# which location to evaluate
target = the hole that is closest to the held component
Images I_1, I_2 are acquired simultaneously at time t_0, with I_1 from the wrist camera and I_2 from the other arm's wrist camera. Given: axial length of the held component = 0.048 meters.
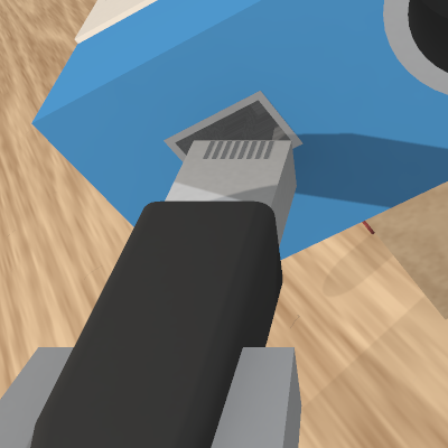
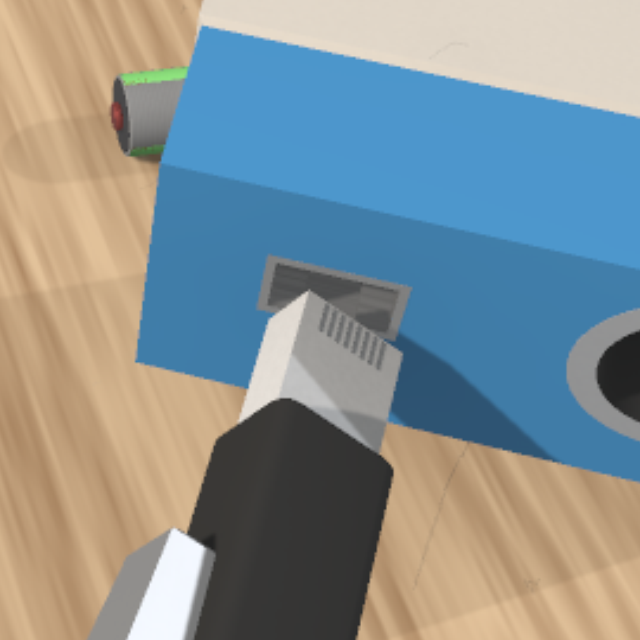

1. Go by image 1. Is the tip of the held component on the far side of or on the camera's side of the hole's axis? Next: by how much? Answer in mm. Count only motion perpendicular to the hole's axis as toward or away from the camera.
Far side, 0.4 mm

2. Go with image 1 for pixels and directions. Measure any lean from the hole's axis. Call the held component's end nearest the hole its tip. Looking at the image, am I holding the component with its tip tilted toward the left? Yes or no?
No

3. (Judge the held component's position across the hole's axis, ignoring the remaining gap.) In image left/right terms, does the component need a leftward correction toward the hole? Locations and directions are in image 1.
Yes

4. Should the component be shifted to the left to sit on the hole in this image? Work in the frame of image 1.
Yes

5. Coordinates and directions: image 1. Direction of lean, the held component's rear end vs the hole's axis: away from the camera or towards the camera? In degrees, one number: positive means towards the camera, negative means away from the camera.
1

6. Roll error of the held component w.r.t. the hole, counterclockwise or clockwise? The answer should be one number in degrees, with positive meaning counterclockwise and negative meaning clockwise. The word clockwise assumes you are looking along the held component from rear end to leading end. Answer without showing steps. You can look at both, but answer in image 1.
-28

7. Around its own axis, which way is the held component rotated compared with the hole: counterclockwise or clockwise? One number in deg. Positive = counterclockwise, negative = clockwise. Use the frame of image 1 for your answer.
-28
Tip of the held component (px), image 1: x=246, y=162
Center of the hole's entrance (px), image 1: x=233, y=141
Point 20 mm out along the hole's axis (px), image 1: x=204, y=255
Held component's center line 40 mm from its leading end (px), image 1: x=141, y=441
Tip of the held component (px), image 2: x=336, y=334
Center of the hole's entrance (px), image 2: x=332, y=298
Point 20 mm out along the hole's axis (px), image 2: x=296, y=467
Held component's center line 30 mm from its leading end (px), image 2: x=268, y=586
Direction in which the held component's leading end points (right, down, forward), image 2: [0.31, -0.70, 0.64]
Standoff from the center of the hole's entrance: 3.0 mm
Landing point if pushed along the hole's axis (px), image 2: x=340, y=310
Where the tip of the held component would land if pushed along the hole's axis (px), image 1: x=249, y=147

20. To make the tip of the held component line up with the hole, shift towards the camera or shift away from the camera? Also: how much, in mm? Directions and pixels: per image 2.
Towards, 1.7 mm

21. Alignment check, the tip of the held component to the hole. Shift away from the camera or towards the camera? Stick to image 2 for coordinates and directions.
Towards
